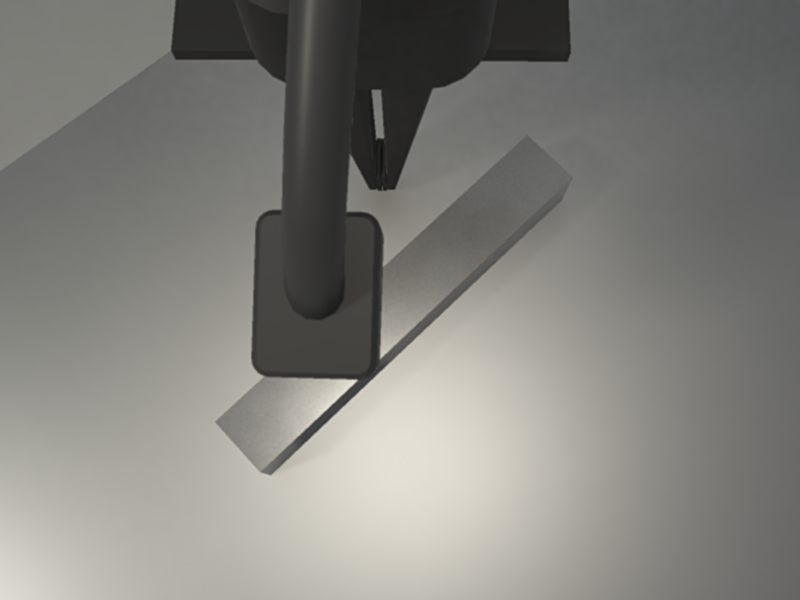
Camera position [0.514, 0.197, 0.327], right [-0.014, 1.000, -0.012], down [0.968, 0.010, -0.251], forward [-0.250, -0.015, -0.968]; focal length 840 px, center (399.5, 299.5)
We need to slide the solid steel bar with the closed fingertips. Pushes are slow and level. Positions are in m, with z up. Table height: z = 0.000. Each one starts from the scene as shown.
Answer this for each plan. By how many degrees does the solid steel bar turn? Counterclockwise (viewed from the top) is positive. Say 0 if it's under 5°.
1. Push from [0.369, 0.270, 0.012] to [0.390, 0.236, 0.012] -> 0
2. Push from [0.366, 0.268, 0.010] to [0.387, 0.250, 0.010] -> 0
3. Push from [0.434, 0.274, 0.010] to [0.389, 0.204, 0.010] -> 28
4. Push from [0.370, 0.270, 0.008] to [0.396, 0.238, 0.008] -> 0
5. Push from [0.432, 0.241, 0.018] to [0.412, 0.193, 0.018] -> 25
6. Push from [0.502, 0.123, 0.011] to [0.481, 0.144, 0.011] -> 0
